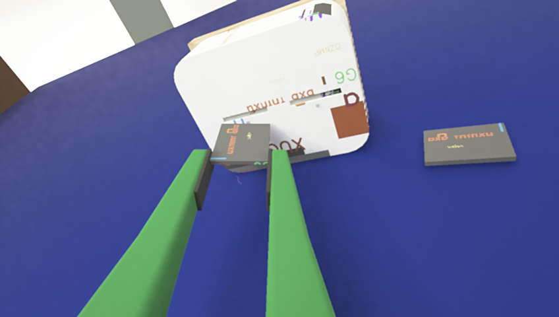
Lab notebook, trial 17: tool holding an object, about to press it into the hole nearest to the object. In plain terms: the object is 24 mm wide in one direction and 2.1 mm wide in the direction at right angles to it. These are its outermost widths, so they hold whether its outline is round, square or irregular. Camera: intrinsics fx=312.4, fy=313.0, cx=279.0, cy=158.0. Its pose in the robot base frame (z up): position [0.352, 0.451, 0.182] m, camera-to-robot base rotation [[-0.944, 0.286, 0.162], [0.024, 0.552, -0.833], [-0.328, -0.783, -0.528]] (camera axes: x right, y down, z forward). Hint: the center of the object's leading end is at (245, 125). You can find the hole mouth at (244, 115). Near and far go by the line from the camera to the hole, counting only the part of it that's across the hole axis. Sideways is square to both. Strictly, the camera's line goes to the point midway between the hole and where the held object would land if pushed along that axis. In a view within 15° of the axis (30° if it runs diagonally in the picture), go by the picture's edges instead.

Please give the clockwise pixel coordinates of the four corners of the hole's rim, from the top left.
(222, 118), (266, 107), (268, 111), (224, 122)
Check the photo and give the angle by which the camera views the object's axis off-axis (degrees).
29.4 deg
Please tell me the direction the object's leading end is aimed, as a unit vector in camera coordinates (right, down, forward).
[0.00, -0.57, 0.82]
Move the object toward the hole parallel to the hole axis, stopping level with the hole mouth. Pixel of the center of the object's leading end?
(247, 121)
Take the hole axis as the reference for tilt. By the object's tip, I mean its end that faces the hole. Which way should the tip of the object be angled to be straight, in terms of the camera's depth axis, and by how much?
Toward the camera, 5.1°
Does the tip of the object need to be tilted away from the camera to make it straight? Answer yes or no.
no
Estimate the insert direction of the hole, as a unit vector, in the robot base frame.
[-0.17, -0.98, 0.00]
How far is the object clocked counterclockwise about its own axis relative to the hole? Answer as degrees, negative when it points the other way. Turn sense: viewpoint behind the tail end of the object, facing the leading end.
-19.2
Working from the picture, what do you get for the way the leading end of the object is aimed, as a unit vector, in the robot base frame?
[-0.03, -1.00, 0.01]
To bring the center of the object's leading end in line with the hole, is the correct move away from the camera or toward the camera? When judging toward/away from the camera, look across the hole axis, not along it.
toward
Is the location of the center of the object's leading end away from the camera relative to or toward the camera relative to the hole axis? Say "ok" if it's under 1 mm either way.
away
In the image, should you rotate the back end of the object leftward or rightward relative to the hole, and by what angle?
Leftward, 6.5°
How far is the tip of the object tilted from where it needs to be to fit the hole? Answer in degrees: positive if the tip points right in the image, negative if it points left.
-6.5°
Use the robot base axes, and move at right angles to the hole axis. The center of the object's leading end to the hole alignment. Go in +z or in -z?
+z
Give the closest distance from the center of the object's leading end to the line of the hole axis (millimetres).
3.7 mm
